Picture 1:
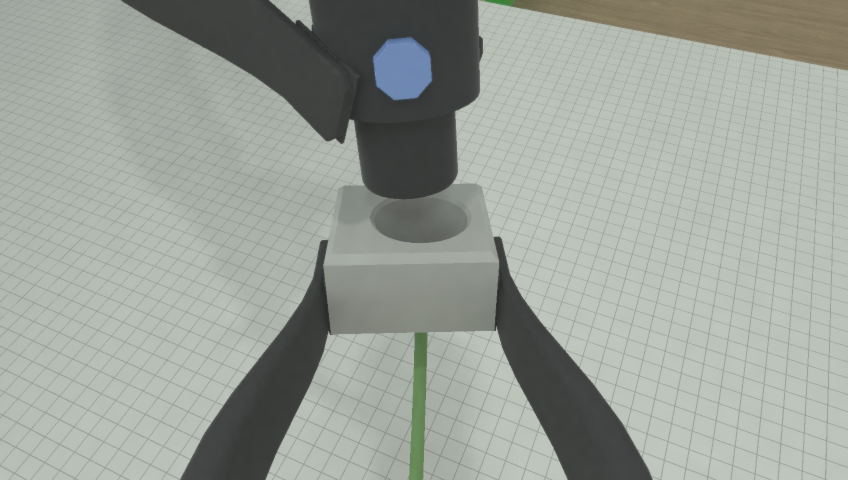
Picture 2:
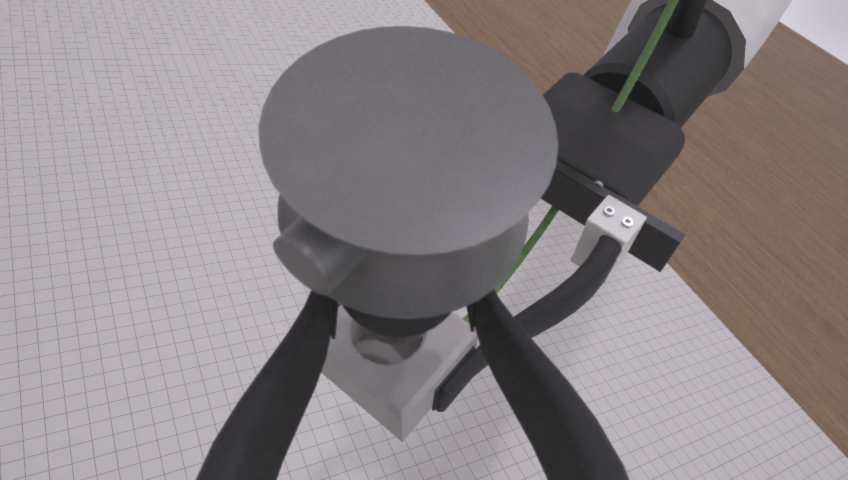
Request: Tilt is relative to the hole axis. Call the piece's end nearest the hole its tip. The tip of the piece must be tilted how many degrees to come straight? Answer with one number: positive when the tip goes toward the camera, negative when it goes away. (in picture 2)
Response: +3°
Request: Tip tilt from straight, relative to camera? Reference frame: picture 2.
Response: 3° away from the camera.
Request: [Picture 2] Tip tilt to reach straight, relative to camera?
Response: 3° toward the camera.
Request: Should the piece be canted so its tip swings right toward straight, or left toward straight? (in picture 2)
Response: Right
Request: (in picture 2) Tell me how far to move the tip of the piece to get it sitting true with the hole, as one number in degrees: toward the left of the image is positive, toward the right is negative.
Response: -2°
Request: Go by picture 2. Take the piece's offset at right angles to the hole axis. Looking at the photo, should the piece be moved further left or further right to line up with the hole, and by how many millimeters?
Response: Further left, 3.3 mm
